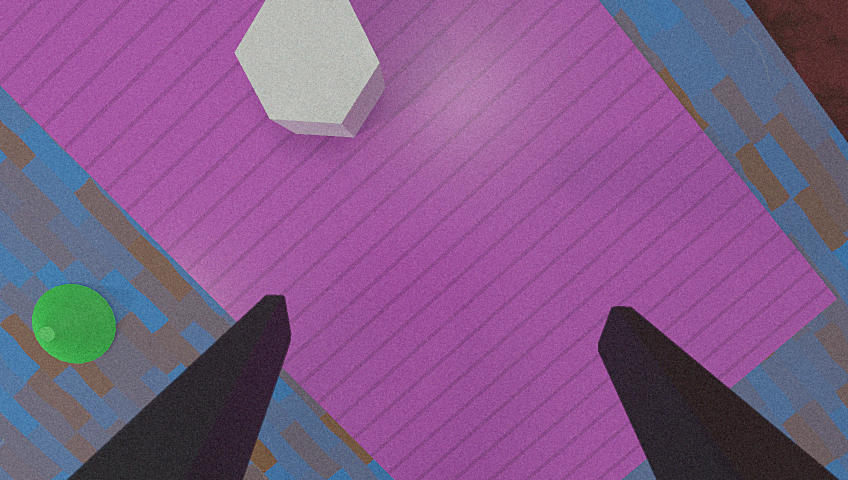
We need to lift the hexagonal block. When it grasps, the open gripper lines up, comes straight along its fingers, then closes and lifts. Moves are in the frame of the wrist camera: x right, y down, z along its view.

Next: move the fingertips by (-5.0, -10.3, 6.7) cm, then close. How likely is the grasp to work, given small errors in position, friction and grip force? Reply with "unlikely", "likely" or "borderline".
likely

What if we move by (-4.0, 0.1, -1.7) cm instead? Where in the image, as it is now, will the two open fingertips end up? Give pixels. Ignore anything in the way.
(68, 337) and (454, 349)

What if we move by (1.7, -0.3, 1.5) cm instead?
(363, 295) and (637, 304)

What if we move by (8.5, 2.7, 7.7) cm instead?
(539, 343) and (716, 349)

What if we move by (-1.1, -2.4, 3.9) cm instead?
(295, 224) and (522, 233)
